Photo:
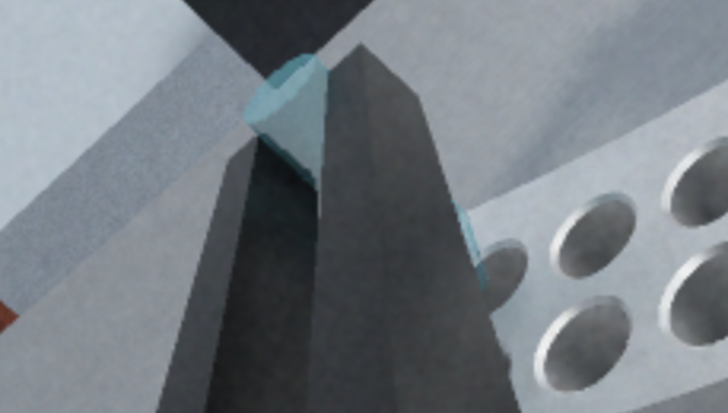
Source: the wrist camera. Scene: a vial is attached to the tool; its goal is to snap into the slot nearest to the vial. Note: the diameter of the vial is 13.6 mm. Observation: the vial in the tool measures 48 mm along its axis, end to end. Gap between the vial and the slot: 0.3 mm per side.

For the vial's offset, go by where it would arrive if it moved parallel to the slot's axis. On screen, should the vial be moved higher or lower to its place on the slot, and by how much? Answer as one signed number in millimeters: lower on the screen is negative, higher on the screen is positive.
+2 mm
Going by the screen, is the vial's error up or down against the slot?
The error is down on the screen.
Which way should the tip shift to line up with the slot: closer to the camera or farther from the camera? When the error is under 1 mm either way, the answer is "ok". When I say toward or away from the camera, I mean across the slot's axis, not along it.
ok
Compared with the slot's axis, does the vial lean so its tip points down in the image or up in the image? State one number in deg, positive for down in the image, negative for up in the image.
+3
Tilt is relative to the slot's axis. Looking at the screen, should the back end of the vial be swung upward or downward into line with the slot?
downward
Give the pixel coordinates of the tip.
(479, 286)
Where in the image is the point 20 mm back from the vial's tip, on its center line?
(402, 211)
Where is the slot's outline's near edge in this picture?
(507, 295)
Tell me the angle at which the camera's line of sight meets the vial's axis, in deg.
55
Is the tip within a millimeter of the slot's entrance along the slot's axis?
yes
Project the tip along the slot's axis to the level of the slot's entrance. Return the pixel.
(480, 287)
